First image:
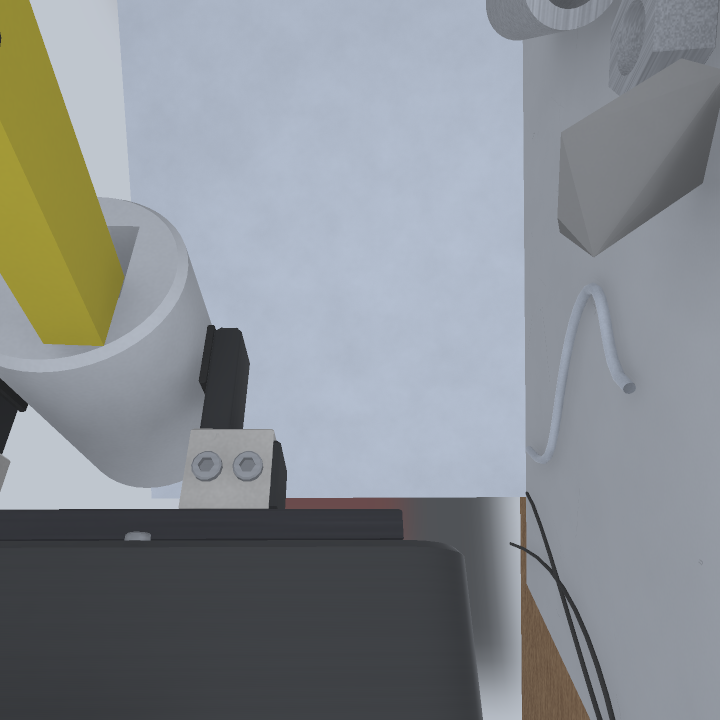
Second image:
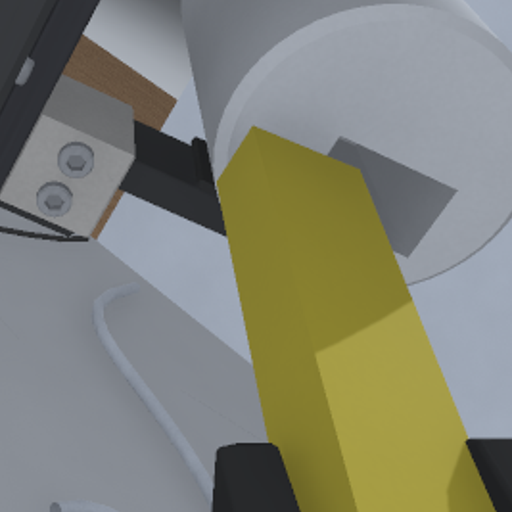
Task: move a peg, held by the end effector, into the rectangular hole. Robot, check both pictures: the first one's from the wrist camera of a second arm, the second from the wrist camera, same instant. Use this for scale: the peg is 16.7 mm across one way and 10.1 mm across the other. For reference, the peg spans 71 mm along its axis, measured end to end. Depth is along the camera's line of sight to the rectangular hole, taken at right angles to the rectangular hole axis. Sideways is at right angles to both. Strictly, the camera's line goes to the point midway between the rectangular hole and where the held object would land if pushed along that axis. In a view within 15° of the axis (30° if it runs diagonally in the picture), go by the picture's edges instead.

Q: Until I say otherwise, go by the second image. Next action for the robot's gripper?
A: Swing the peg's back end 5° toward the viewer, pivoting on its tip. Shift the peg 0.99 cm to the right and 0.93 cm away from the viewer. Then slide it straight in.
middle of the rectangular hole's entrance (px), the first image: [98, 260]
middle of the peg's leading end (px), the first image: [86, 308]
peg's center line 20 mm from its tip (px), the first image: [47, 223]
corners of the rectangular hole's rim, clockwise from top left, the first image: [79, 225], [139, 226], [119, 298], [53, 297]
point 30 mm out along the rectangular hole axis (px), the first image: [24, 124]
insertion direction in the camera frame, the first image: [-0.03, 0.53, 0.85]
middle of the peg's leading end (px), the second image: [287, 175]
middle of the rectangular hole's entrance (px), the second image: [375, 198]
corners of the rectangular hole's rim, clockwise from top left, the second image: [340, 135], [457, 190], [408, 257], [293, 206]
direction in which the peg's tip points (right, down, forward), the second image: [0.00, -0.52, 0.86]
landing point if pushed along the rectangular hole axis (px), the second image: [285, 169]
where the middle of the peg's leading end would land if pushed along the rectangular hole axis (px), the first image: [89, 314]
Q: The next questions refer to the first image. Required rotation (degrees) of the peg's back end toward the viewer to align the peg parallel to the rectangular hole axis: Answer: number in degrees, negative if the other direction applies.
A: 0
